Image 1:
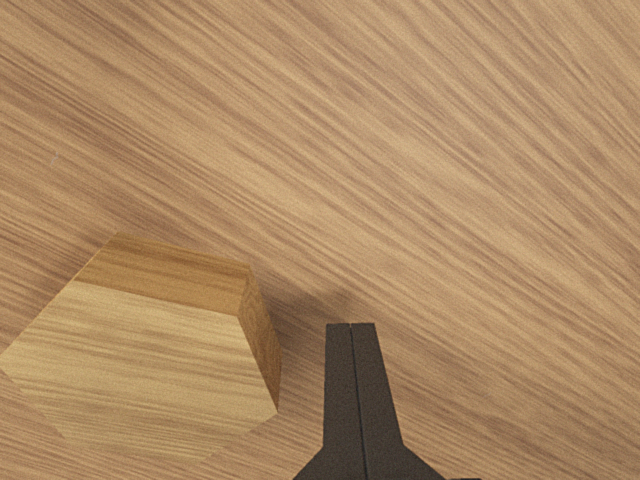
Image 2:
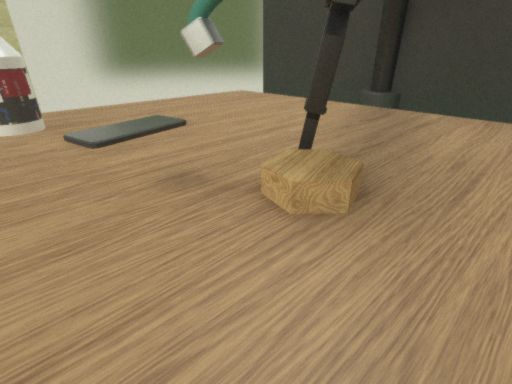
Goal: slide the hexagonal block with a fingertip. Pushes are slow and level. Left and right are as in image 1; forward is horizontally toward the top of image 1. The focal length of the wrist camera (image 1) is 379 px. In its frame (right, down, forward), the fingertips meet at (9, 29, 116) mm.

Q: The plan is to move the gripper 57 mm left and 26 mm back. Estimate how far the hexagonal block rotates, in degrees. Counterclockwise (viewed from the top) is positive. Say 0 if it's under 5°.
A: -35

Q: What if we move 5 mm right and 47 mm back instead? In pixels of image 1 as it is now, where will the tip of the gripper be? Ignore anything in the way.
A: (358, 429)
